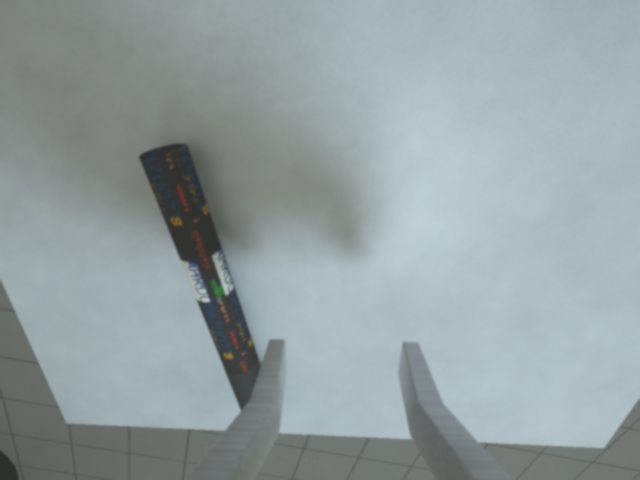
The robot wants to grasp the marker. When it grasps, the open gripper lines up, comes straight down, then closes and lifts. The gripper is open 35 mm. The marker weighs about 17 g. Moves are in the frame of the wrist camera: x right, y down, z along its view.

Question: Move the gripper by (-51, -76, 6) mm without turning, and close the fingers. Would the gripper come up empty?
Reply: Yes
